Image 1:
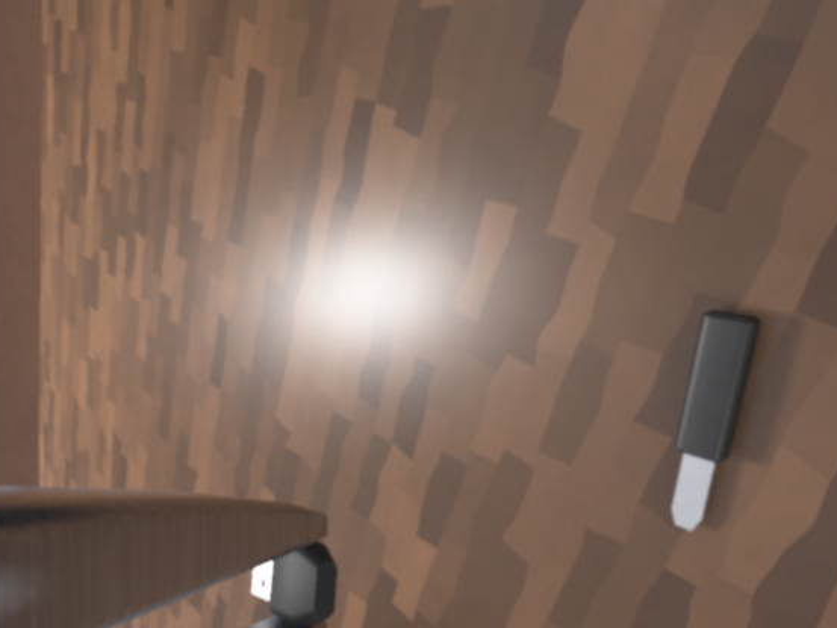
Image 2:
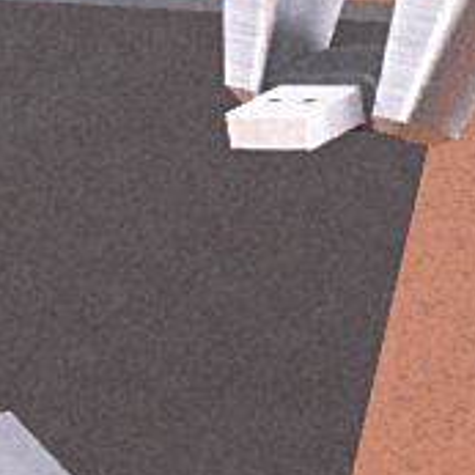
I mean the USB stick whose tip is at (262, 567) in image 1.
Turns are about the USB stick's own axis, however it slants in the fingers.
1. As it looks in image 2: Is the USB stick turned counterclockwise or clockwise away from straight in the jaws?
Counterclockwise
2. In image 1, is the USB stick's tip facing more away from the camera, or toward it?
Away
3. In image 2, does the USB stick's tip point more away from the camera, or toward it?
Toward
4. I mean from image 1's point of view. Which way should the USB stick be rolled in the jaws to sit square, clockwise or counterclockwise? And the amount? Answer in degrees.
Counterclockwise, 8 deg
